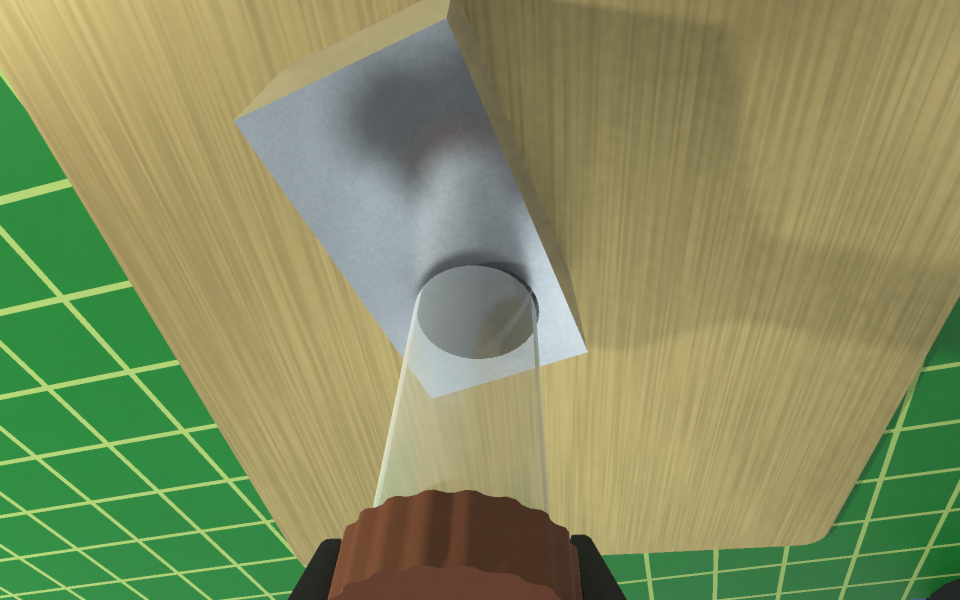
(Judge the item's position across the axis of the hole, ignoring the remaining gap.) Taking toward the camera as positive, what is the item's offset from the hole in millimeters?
2.3 mm
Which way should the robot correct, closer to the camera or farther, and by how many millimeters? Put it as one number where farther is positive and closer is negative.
+2.3 mm
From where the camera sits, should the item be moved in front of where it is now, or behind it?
behind
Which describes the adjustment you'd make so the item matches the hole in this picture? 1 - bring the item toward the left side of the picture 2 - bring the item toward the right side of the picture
2
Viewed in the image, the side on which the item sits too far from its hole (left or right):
Left
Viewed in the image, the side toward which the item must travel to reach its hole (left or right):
Right
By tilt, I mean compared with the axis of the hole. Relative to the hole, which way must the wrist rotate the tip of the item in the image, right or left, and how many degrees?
Left, 2 degrees
